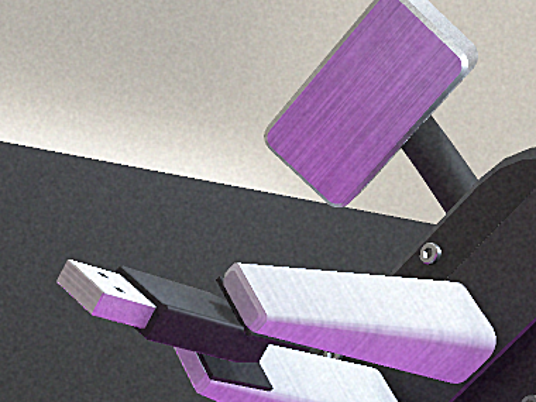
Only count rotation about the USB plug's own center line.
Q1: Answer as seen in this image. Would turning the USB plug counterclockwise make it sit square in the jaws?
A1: No

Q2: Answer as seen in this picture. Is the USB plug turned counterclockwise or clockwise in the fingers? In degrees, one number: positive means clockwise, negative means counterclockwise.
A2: -18

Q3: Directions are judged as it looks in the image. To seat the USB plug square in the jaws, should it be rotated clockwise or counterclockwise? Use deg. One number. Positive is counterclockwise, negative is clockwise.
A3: -18
